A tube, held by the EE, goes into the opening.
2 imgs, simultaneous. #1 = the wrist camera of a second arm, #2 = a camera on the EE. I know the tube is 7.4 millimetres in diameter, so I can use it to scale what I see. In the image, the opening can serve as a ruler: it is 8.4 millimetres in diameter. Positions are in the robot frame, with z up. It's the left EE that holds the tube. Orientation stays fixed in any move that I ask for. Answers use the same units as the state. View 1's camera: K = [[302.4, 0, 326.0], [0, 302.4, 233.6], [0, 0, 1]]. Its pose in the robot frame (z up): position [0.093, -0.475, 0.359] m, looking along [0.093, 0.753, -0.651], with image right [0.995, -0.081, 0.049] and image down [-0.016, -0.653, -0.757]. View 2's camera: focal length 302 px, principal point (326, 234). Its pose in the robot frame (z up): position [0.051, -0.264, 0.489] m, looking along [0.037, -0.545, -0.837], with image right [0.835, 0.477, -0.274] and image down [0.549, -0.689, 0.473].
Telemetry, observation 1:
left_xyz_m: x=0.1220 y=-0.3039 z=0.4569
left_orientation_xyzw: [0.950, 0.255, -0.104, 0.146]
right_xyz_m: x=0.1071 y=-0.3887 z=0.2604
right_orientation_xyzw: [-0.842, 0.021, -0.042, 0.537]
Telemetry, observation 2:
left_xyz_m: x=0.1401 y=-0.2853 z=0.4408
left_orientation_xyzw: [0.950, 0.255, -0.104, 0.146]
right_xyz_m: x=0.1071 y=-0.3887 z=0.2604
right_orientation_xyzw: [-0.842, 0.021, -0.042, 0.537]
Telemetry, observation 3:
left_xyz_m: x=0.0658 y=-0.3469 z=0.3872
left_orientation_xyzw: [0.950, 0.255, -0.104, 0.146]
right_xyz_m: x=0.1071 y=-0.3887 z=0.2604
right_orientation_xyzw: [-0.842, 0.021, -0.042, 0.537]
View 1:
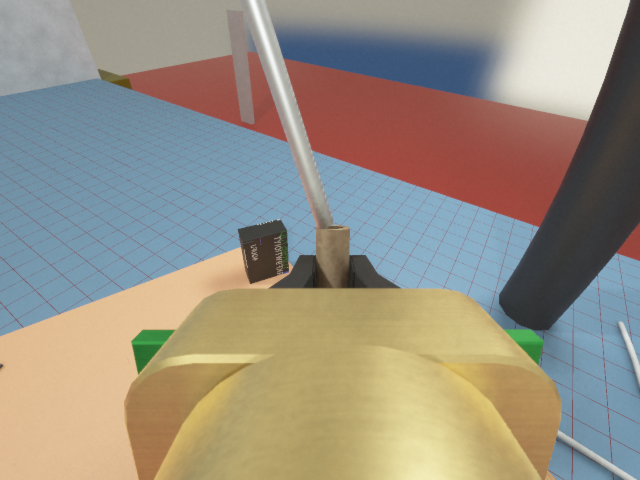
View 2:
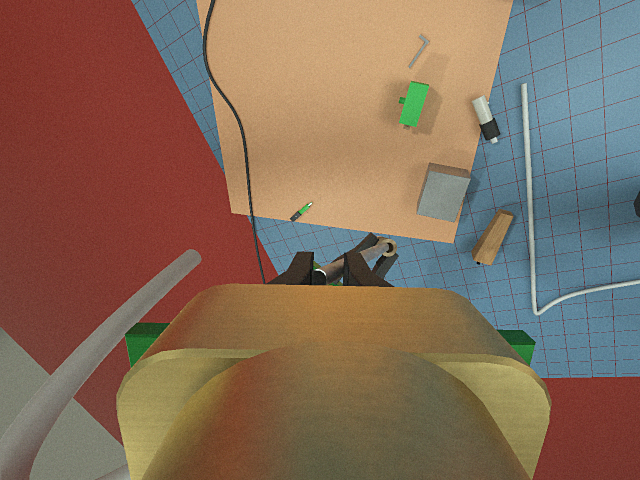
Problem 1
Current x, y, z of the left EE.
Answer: x=0.0658 y=-0.3469 z=0.3872
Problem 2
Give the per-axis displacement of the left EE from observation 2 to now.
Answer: x=-0.0743 y=-0.0616 z=-0.0536
